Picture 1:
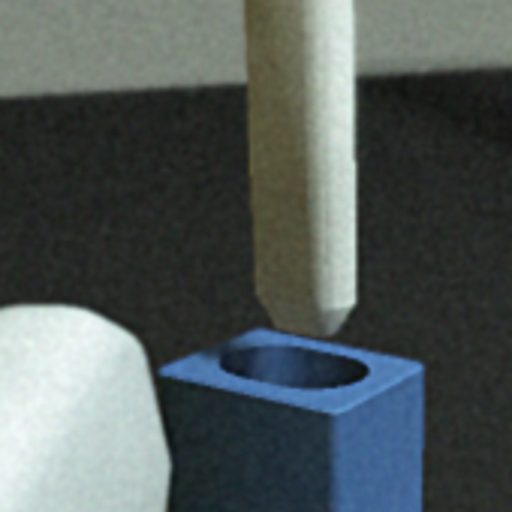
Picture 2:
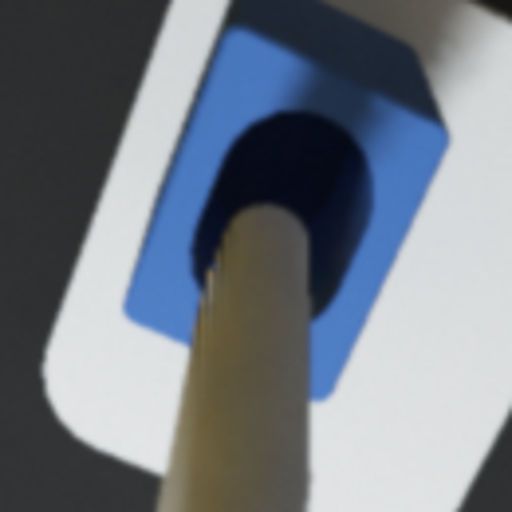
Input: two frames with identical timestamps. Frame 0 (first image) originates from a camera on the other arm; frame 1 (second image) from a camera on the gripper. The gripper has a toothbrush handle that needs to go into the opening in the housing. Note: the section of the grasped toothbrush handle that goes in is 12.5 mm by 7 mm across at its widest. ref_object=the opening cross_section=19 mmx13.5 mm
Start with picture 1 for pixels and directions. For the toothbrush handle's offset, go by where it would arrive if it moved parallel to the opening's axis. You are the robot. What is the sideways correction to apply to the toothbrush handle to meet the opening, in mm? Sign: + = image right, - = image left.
-2 mm
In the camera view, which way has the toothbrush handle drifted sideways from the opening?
To the right
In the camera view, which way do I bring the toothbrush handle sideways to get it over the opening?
To the left
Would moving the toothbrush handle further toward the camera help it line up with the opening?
No
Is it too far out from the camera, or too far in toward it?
Too far in toward the camera, 3 mm.
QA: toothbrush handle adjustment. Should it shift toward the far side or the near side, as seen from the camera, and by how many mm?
Far side, 3 mm
